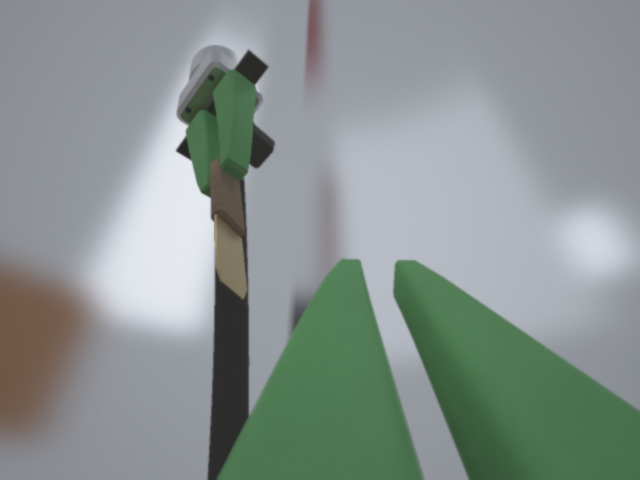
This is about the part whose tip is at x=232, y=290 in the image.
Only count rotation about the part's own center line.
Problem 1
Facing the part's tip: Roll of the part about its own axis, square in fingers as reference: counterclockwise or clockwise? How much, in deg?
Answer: clockwise, 18°
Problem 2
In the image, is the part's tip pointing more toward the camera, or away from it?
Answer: toward
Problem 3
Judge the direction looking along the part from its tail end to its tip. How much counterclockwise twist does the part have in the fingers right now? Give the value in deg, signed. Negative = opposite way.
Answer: 18
